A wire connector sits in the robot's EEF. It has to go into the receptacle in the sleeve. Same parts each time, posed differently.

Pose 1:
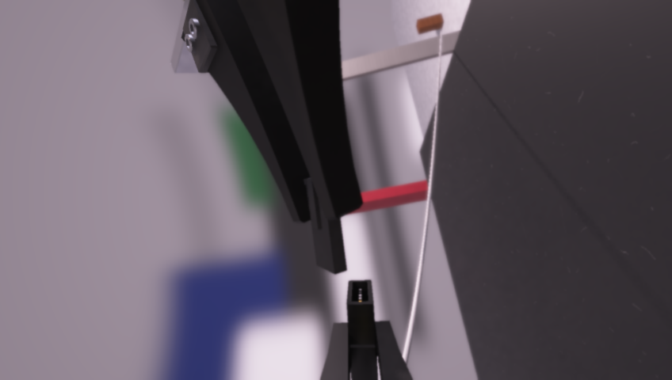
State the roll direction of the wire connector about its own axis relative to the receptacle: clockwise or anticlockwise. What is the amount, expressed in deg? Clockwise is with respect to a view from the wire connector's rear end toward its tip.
anticlockwise, 34°
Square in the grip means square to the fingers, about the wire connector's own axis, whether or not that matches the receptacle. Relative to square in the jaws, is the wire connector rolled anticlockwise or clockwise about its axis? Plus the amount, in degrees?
clockwise, 10°
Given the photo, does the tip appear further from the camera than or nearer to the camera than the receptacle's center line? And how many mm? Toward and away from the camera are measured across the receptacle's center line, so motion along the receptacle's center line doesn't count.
nearer, 2.0 mm
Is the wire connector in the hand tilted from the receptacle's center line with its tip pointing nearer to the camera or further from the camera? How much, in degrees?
nearer, 4°
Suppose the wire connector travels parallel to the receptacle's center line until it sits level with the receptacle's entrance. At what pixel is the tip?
[333, 295]

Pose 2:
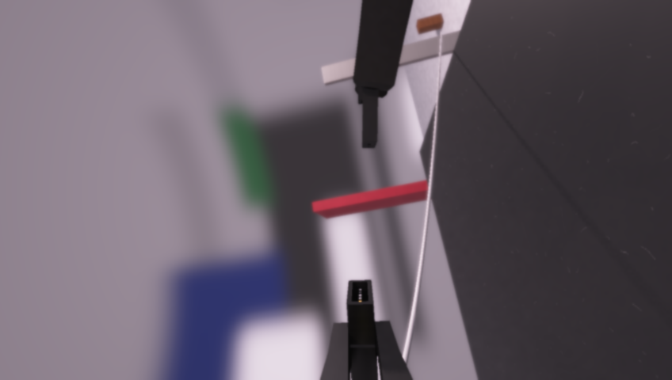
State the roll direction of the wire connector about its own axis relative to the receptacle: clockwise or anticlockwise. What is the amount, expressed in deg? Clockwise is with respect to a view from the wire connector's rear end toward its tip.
0°
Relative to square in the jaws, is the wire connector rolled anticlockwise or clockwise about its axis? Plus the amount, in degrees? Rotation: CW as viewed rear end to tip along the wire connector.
0°
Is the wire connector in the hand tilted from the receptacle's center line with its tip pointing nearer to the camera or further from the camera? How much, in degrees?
nearer, 5°
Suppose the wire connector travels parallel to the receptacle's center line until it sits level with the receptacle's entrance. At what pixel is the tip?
[377, 289]

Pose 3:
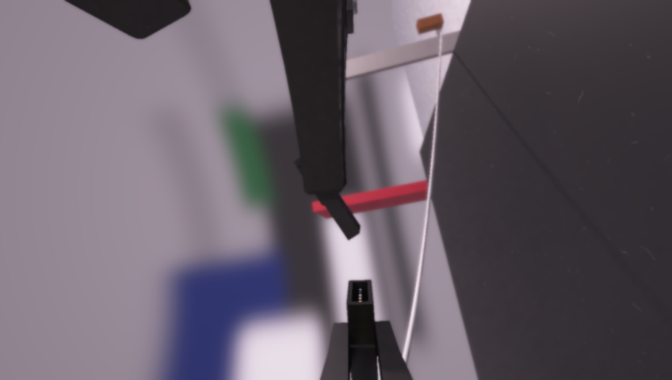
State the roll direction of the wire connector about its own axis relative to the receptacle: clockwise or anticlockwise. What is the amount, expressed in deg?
0°
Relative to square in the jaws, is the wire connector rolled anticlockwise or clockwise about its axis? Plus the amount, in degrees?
anticlockwise, 1°
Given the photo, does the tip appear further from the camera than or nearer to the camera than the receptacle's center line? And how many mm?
further, 1.6 mm
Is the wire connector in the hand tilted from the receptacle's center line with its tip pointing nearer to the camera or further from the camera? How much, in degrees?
nearer, 6°
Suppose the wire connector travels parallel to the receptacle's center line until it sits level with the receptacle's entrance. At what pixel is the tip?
[358, 288]

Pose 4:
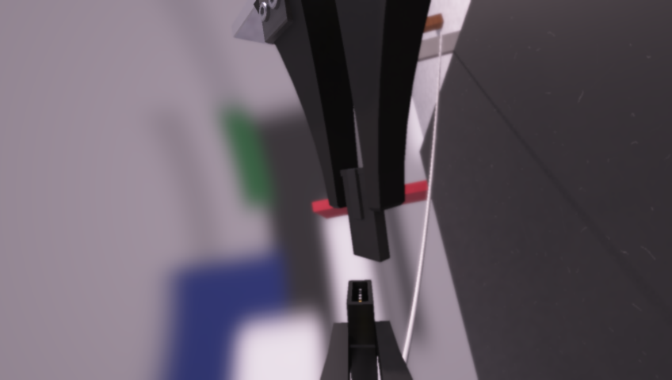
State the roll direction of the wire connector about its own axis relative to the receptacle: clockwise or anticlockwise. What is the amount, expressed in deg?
anticlockwise, 41°
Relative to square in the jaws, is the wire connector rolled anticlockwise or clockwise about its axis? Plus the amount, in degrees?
clockwise, 3°
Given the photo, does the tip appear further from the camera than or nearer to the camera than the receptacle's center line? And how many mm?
further, 1.1 mm
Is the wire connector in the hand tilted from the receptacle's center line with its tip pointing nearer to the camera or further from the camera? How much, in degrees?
nearer, 1°
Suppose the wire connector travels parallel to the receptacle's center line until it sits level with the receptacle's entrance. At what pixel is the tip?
[373, 288]

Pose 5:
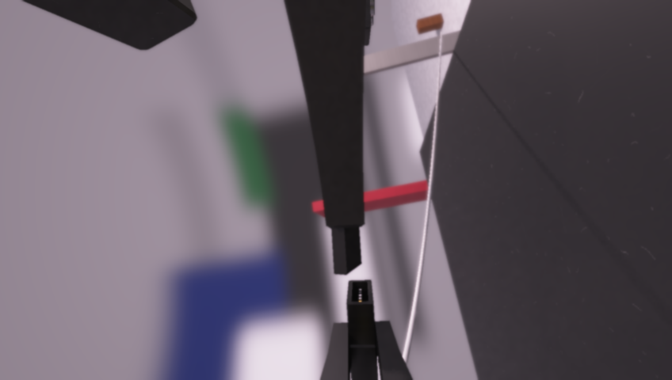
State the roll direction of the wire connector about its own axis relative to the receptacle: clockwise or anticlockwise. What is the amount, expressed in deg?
clockwise, 21°
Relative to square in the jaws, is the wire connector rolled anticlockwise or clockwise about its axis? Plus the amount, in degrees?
clockwise, 21°
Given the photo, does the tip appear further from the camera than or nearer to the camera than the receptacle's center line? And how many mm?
further, 0.2 mm
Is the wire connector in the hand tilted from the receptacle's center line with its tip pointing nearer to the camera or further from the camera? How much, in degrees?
nearer, 6°
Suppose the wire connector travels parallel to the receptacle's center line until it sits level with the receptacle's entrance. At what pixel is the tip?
[350, 291]

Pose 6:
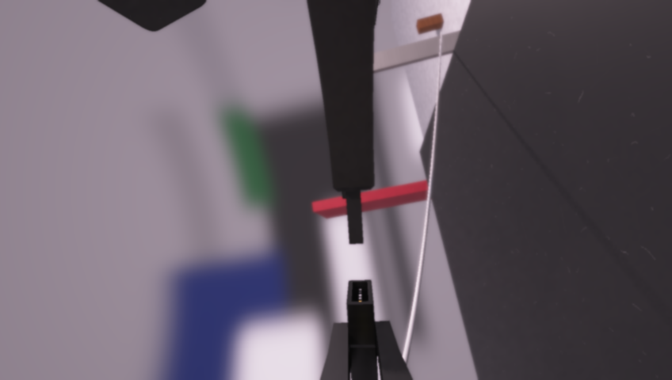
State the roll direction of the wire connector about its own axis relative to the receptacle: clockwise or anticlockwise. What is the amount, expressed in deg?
0°
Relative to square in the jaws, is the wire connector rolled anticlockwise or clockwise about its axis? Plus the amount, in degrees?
0°
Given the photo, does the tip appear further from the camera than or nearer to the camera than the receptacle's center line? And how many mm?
0.0 mm
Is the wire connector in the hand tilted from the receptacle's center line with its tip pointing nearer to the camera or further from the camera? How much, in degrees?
0°
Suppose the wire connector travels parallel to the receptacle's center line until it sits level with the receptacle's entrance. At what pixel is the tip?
[359, 290]
